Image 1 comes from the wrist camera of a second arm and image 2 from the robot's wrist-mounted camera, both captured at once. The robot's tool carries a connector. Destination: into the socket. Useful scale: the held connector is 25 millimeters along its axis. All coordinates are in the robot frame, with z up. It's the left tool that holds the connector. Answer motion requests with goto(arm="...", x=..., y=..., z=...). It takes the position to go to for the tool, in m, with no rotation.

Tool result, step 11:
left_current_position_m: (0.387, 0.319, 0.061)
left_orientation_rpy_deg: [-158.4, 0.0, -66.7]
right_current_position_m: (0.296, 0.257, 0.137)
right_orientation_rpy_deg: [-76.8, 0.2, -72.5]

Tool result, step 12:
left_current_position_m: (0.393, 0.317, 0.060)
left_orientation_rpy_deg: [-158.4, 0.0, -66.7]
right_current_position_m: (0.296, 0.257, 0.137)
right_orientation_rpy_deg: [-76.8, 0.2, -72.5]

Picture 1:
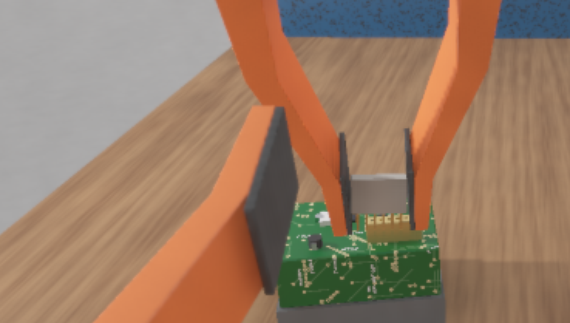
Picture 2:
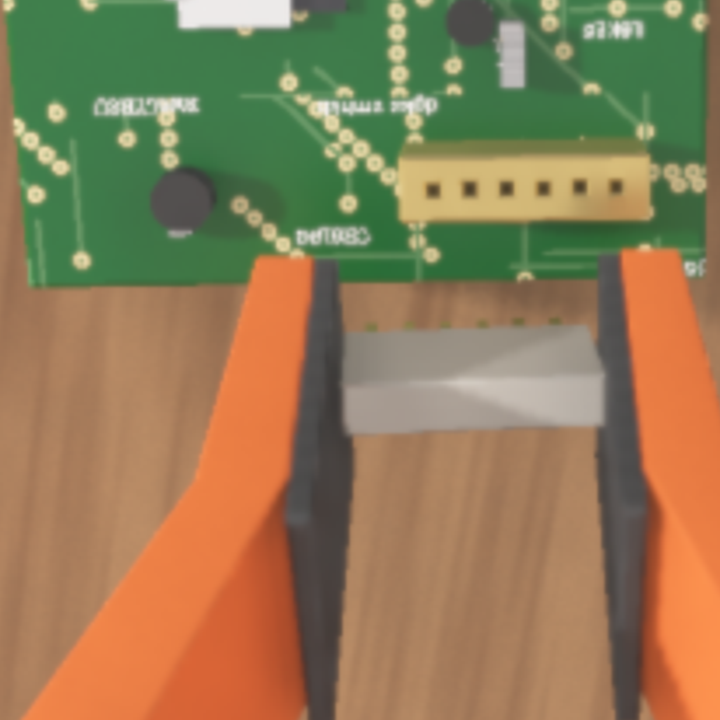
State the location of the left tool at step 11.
(0.387, 0.319, 0.061)
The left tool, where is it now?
(0.393, 0.317, 0.060)
